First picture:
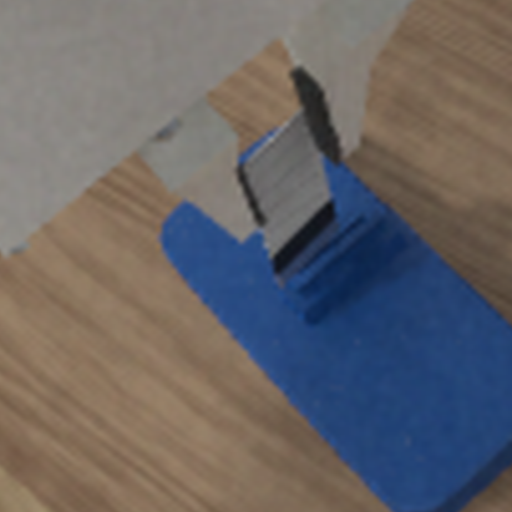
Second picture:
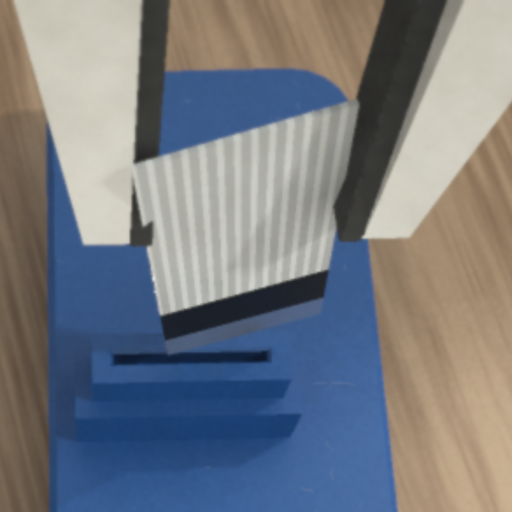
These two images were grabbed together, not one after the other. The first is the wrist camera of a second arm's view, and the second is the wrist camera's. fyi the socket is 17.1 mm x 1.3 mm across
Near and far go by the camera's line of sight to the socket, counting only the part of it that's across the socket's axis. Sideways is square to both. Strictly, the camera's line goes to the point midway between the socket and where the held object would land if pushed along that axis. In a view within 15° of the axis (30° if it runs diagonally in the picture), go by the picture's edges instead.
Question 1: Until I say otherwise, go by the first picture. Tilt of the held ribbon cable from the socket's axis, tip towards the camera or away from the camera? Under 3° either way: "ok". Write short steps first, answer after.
Tip at (309, 257)
30 mm back along its center line: (281, 155)
If it were straight, that would be at (268, 177)
The difference has a component of 15.4 px away from the camera
At about 4.85 px/mm, that's 15.4 / 4.85 = 3.2 mm
Its top leans asin(3.2 / 30) = 6° that way, so its tip points towards the camera
=> Towards

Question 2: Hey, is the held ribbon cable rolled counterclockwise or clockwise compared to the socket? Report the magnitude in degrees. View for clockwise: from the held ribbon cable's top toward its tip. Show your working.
Across its tip, its midline runs from (280, 286) to (338, 228)
Matched to the socket, that would run from (274, 281) to (343, 232)
So it's rolled about 11° counterclockwise
=> Counterclockwise, 11°

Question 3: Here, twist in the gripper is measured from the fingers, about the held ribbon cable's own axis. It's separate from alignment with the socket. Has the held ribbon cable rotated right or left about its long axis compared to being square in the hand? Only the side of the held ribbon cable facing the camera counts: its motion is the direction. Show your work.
Across its tip, its midline runs from (280, 286) to (338, 228)
Square in the fingers, that would run from (274, 281) to (344, 232)
So it's rolled about 12° right
=> Right

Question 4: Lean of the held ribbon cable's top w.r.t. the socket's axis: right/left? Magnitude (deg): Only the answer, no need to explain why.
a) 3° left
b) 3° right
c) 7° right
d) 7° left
c

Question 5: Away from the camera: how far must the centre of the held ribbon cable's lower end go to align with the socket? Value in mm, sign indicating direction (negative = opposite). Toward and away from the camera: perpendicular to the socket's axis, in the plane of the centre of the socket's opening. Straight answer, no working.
+2.5
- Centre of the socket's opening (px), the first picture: (330, 243)
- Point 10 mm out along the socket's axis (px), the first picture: (319, 219)
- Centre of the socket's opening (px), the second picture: (190, 356)
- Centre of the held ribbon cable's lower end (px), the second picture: (242, 331)
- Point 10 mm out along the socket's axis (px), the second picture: (200, 312)
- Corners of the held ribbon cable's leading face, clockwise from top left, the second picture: (166, 348), (318, 307), (320, 313), (168, 355)
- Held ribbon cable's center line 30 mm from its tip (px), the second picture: (243, 177)
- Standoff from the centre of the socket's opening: 3.4 mm
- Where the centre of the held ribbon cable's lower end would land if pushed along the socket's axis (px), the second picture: (238, 345)
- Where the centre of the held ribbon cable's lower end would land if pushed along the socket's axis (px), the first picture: (313, 265)
